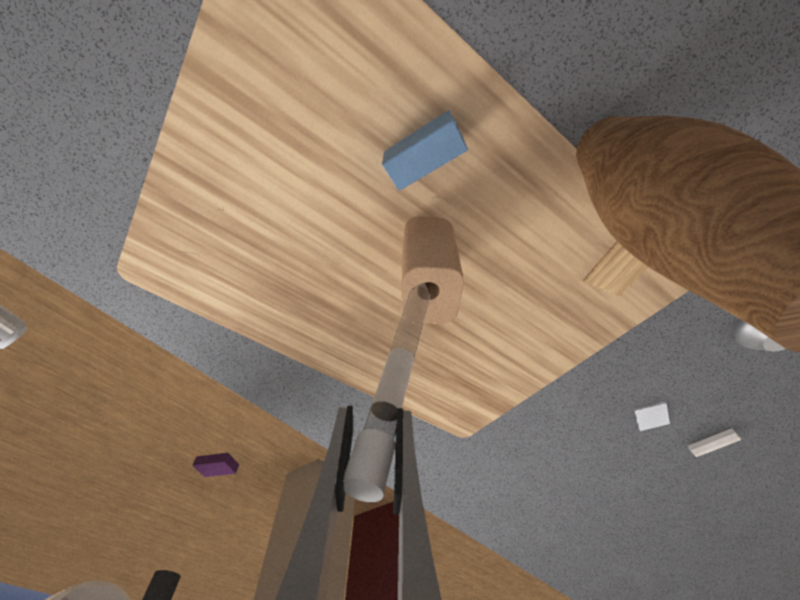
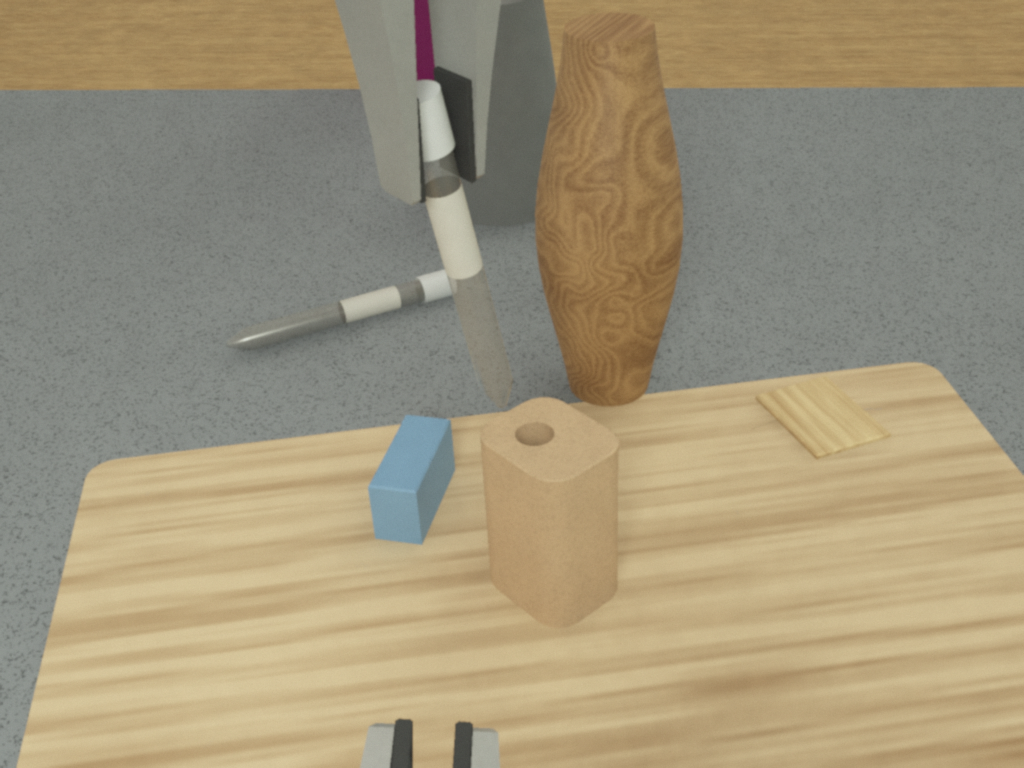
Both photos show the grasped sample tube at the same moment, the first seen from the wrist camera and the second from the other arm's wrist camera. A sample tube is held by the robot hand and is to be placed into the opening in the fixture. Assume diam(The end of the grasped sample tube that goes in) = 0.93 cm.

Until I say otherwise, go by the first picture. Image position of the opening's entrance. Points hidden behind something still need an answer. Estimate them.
(428, 291)
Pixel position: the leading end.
(422, 285)
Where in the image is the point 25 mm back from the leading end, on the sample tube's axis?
(412, 318)
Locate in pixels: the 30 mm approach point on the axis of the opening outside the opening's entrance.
(431, 333)
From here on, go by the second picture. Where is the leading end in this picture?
(502, 405)
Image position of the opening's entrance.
(534, 433)
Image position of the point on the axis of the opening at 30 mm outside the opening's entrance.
(530, 341)
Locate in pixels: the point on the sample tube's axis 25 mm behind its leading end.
(483, 336)
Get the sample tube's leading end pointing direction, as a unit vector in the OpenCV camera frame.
[0.19, 0.73, 0.65]
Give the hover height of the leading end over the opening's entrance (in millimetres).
7.3
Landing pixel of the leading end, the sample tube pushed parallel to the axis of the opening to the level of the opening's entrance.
(503, 426)
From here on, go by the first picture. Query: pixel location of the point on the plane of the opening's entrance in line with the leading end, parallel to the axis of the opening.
(422, 276)
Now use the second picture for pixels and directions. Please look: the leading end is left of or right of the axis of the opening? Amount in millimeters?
8.4 mm left
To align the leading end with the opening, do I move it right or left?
Right
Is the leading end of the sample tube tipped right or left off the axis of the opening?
Right
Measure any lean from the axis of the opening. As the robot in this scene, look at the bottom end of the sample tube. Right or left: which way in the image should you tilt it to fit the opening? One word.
left
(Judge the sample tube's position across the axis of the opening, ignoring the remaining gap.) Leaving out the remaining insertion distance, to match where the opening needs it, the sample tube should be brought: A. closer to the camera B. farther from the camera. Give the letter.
A
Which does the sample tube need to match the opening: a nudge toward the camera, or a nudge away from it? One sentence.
It needs a nudge toward the camera.
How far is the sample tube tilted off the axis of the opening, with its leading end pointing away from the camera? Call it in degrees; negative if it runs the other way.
7
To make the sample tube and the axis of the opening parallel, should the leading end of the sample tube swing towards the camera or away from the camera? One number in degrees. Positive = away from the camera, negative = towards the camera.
-7
